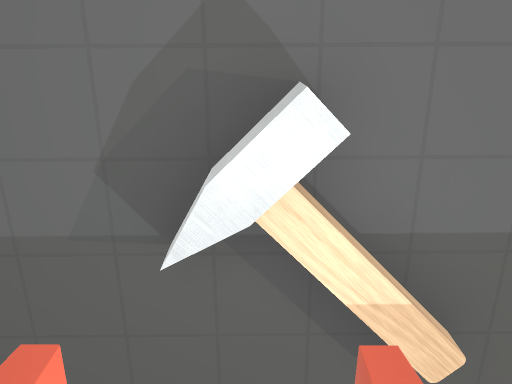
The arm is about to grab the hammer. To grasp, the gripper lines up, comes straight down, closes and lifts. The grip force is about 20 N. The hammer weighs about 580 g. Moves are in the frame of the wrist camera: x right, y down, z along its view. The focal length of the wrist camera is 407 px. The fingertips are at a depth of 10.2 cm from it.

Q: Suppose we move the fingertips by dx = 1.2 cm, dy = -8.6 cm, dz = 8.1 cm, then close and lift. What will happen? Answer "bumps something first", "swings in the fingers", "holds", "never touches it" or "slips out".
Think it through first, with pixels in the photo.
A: Open fingertips: (175, 99) and (337, 100)
Their height above the table: 1.6 cm
Way in: clear.
The fingers overlap it by 1.2 cm from their tips.
They meet a corner or a slope.
That's too steep for friction to hold.
Answer: slips out

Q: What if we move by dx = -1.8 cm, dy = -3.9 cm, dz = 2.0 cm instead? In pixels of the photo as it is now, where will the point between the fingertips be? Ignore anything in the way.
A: (159, 210)

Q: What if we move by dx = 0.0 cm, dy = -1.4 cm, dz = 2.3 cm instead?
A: (219, 291)

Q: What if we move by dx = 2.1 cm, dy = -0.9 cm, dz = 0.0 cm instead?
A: (294, 335)
